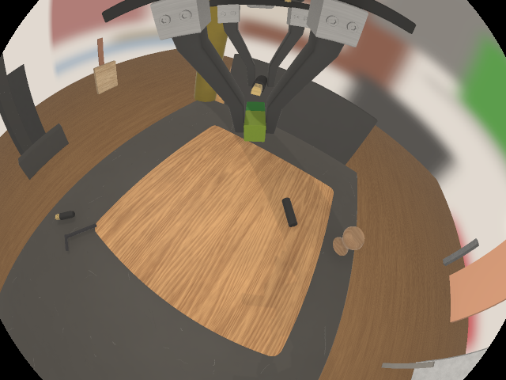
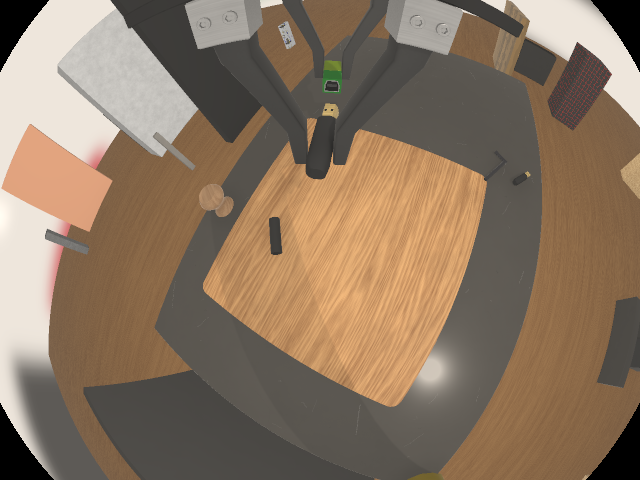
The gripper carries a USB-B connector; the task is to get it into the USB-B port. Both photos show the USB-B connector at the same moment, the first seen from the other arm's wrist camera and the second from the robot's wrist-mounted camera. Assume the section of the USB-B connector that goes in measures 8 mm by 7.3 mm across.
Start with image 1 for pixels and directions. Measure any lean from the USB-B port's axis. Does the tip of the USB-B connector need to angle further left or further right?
Further right

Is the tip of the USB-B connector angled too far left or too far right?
Too far left

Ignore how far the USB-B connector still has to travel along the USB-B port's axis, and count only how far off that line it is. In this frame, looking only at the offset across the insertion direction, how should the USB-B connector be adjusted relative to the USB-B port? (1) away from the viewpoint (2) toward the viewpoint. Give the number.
1

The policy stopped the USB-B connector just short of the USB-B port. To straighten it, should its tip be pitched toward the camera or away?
Its tip should be pitched away from the camera.

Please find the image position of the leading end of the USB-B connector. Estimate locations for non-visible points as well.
[256, 91]

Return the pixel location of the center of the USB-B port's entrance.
[255, 109]

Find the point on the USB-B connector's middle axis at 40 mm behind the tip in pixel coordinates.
[261, 80]

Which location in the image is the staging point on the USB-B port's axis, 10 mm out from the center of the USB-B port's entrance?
[255, 102]

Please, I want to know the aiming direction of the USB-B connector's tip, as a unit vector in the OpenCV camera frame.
[-0.16, 0.73, -0.66]

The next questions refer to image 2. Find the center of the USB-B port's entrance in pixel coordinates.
[331, 86]

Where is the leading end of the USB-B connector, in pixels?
[331, 108]

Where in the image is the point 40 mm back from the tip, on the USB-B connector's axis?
[317, 163]

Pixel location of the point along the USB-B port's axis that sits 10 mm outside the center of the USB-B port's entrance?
[331, 93]

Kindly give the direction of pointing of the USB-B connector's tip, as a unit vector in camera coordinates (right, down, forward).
[0.19, -0.95, 0.24]

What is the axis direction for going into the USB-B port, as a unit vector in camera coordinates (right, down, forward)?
[0.05, -0.94, 0.34]

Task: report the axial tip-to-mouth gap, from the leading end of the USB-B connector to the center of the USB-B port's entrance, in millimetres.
28.7 mm

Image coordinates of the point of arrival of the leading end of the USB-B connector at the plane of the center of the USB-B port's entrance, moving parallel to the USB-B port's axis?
[332, 83]

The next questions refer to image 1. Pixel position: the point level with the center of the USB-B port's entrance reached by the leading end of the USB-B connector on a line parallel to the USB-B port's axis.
[255, 106]

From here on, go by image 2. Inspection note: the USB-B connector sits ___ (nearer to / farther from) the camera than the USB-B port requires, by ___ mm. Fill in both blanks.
Nearer to, 2.1 mm

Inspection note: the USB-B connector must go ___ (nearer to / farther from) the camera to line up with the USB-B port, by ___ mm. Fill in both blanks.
Farther from, 2.1 mm
